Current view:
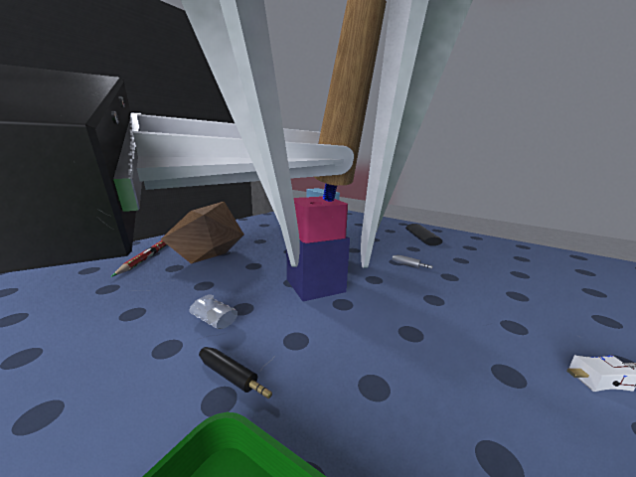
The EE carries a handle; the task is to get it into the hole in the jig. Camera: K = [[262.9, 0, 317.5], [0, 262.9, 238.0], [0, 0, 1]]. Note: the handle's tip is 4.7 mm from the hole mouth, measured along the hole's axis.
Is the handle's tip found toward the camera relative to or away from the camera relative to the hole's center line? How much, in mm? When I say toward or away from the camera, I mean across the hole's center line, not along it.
Can't tell exactly from this view: somewhere between 19.0 mm toward and 1.0 mm toward. I'd look again from closer, or from another side.

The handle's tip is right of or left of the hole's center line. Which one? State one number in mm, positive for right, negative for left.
9.7

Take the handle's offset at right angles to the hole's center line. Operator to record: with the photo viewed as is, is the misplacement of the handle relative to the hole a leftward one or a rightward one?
Rightward

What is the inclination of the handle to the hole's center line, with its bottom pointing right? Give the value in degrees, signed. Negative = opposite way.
-7.7

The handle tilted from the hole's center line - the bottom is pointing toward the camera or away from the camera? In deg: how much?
15.3 degrees away

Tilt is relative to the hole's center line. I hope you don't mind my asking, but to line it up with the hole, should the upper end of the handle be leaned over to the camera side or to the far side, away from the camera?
Far side
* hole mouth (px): [316, 203]
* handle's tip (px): [328, 199]
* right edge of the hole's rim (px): [323, 203]
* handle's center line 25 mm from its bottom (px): [334, 169]
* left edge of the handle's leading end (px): [322, 198]
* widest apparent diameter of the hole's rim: 13 px
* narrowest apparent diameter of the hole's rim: 3 px
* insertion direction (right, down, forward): [-0.03, 0.95, 0.32]
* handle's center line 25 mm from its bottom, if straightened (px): [329, 167]
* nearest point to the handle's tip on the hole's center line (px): [316, 197]
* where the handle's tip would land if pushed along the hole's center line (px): [328, 204]
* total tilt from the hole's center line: 17.1 degrees
